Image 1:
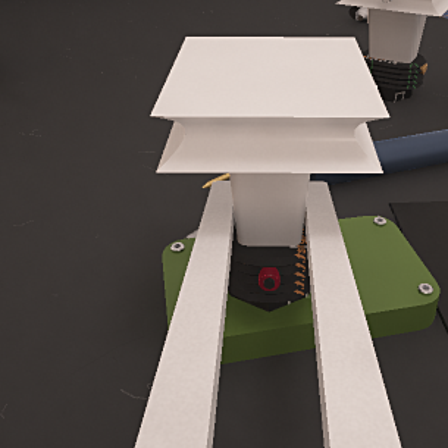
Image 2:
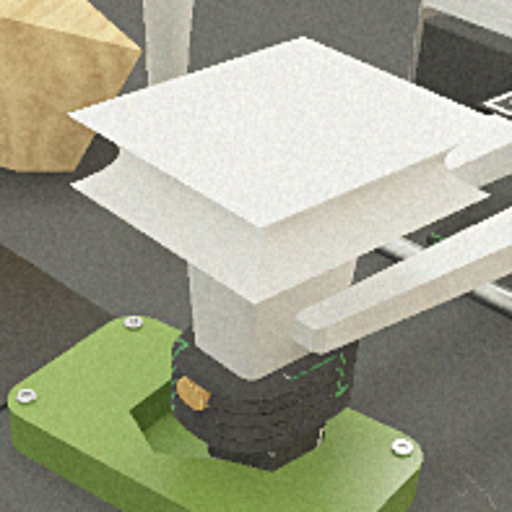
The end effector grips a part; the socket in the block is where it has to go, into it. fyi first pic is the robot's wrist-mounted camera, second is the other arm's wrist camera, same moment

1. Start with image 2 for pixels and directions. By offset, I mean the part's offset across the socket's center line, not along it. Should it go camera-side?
No.
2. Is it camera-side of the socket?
Yes.
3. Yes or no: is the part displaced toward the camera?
Yes
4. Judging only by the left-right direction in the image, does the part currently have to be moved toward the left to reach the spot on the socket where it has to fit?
Yes
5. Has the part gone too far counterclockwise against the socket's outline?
No
